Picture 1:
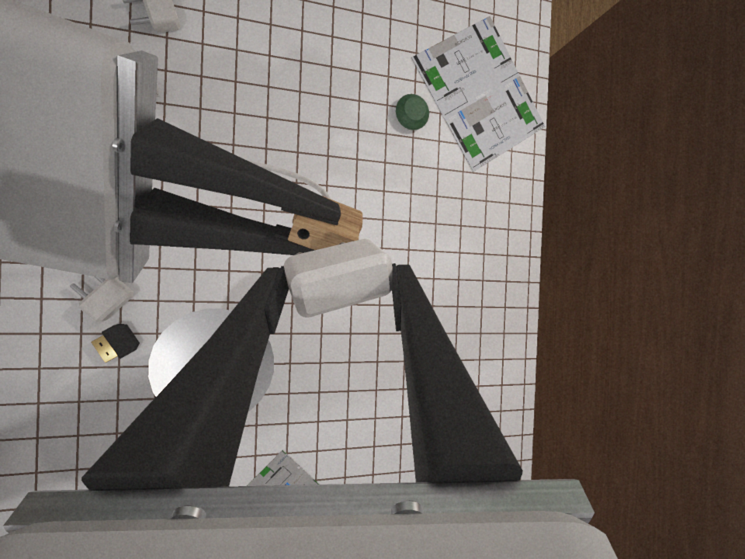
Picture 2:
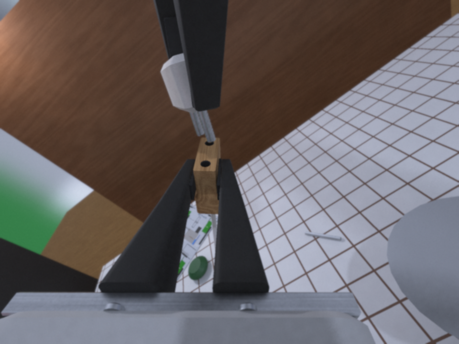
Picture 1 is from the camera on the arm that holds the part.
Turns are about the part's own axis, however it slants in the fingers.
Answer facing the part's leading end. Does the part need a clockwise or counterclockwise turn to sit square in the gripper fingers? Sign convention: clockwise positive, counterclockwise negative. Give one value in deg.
-6

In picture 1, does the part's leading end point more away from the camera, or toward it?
Away
